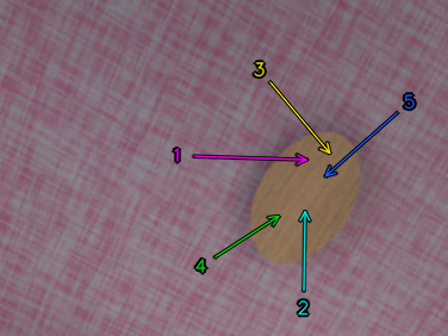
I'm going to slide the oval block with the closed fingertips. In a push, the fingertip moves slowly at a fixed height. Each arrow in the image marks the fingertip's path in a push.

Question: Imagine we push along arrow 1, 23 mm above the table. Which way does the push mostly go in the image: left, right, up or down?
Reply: right

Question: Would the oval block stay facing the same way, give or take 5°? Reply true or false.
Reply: false
